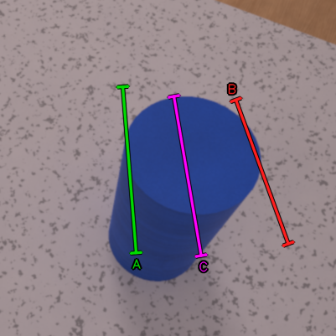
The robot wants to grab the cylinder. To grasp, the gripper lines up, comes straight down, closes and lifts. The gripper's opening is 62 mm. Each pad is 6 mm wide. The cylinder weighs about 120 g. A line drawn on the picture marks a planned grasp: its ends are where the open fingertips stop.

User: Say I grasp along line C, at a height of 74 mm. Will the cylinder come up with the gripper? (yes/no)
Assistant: yes
